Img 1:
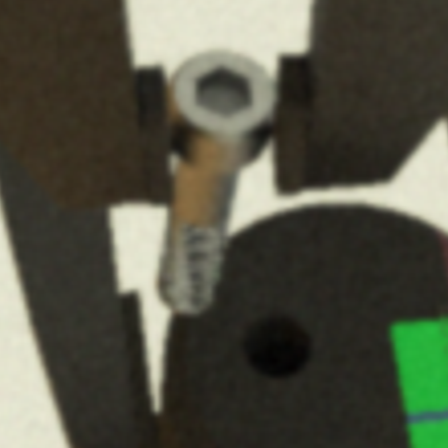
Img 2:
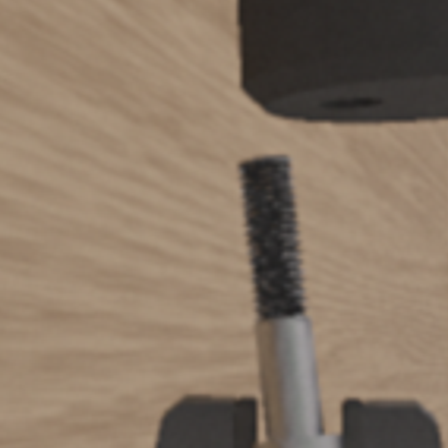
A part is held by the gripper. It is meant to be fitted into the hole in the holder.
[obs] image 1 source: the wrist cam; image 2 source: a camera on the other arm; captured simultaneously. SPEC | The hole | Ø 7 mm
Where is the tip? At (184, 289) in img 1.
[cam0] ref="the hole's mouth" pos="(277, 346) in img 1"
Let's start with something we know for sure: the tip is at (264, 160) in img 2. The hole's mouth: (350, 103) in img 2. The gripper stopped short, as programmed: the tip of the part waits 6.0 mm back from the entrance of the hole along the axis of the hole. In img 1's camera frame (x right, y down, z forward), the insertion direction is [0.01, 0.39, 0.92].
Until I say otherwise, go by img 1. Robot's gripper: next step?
Tilt the part's rear end 3° to the left and 5° nearer to the camera, pivoting on its tip. Move the part 0.010 m to the right and 0.002 m nearer to the camera. Then push it straight in.
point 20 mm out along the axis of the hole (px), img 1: (296, 259)
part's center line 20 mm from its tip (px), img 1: (206, 178)
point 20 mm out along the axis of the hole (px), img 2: (362, 293)
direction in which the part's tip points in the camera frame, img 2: [-0.11, -0.97, 0.22]
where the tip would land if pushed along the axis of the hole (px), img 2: (261, 102)
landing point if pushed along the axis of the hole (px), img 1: (182, 314)

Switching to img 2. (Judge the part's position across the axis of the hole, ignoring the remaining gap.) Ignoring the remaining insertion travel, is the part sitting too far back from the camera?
No.

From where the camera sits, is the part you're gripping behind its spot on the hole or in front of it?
In front

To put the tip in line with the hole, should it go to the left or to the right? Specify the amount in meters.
0.009 m right

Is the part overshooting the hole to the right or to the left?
left

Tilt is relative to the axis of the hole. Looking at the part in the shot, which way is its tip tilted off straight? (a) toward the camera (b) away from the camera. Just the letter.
b

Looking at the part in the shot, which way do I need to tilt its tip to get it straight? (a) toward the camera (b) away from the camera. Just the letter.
a
